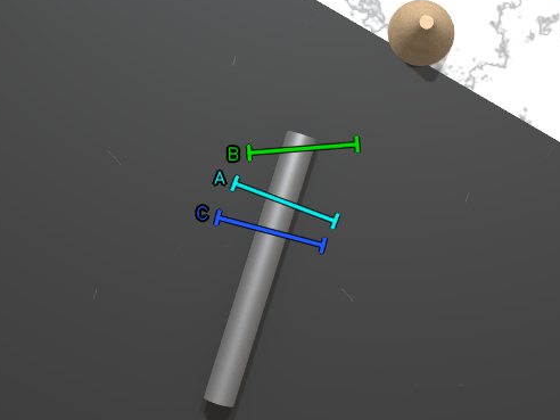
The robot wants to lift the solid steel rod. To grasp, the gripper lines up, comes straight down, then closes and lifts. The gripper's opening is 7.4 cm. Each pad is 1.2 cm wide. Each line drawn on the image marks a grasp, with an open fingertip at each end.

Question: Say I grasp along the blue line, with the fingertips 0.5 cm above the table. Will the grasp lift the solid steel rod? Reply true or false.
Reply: true
